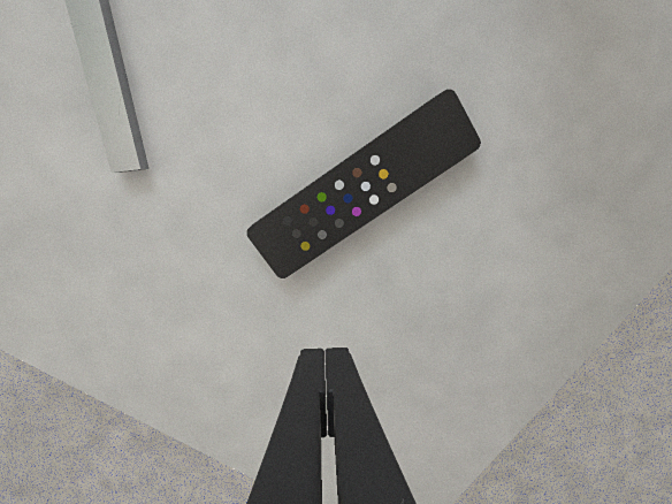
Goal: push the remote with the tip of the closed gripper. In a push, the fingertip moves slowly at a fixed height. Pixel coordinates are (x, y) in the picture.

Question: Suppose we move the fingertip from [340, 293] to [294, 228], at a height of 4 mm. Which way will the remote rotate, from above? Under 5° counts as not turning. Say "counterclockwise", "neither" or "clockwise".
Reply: clockwise
